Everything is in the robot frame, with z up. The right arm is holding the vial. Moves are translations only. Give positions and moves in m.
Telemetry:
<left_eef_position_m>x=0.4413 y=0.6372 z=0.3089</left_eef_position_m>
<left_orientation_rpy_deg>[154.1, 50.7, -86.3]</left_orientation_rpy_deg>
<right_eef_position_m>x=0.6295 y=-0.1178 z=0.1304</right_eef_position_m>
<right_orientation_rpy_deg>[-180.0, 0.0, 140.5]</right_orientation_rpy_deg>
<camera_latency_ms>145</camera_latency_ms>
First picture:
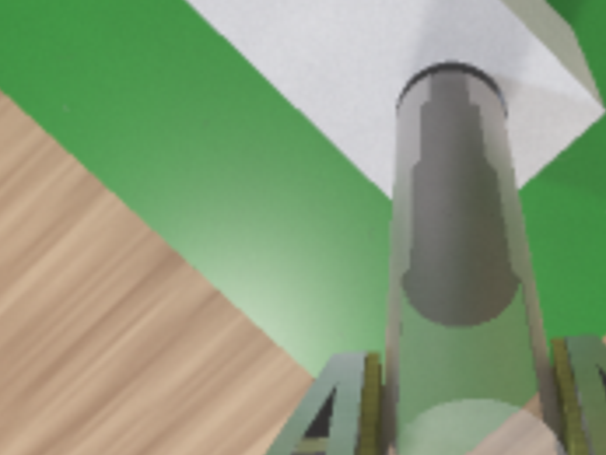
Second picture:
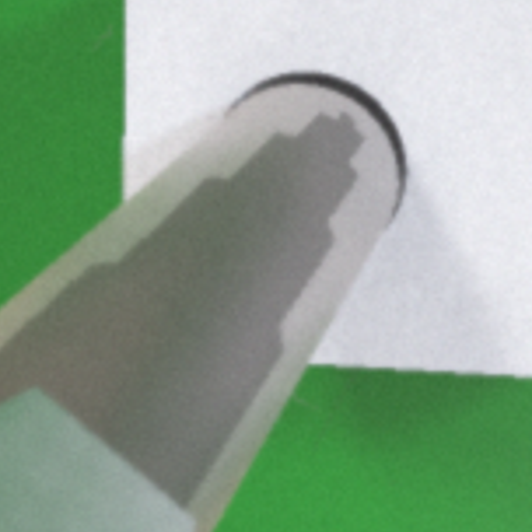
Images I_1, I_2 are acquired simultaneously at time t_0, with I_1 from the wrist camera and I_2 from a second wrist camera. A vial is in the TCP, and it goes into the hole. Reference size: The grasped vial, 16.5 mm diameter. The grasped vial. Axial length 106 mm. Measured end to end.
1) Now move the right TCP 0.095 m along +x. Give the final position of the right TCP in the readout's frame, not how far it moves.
x=0.7245 y=-0.1178 z=0.1304
